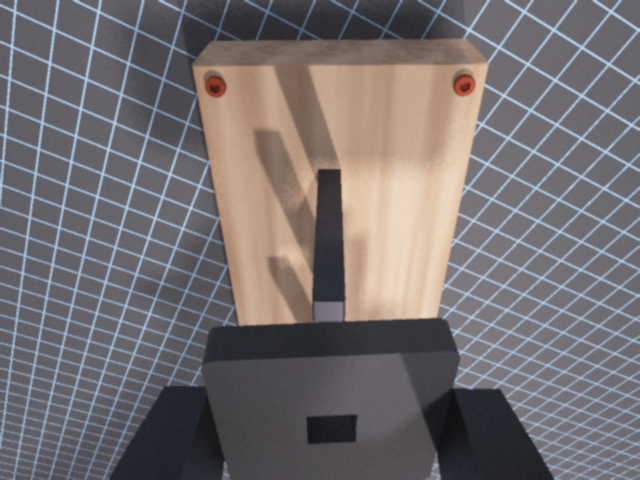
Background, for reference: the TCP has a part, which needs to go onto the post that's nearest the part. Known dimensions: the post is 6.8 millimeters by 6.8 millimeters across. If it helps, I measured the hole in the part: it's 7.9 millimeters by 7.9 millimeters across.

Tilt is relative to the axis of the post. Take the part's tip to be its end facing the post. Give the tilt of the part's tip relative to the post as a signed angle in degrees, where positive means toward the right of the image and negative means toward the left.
-3°
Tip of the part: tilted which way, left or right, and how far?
3° to the left
